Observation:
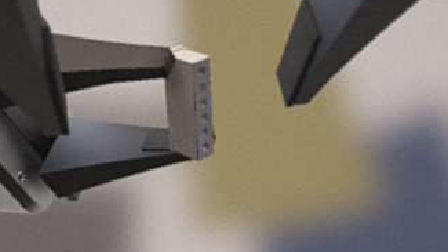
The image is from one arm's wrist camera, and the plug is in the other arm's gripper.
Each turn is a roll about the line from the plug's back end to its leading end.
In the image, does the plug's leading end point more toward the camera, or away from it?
Toward
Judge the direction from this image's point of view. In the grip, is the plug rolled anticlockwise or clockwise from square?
Clockwise
